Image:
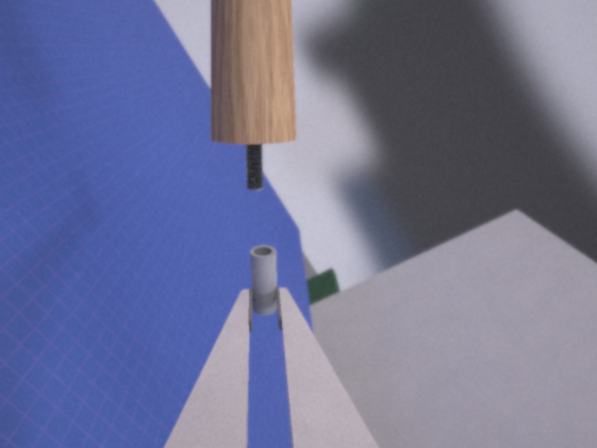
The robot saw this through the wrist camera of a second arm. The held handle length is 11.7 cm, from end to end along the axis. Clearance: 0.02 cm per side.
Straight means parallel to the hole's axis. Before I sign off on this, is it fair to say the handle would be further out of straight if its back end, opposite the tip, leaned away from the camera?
Yes

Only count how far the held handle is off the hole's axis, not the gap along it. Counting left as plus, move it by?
-2.1 mm

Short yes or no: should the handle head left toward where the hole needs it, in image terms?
No

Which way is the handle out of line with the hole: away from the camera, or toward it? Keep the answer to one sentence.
It is out of line away from the camera.

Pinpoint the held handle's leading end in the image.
(254, 188)

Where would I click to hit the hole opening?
(263, 251)

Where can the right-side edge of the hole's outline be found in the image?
(272, 250)

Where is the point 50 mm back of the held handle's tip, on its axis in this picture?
(251, 27)

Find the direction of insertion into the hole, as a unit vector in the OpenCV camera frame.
[0.02, 0.94, 0.33]

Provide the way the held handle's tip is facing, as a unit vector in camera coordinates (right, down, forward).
[0.00, 0.96, 0.27]

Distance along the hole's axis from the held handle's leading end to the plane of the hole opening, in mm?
22.6 mm

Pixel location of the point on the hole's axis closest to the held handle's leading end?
(261, 190)

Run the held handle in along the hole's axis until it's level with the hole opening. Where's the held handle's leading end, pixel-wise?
(257, 248)
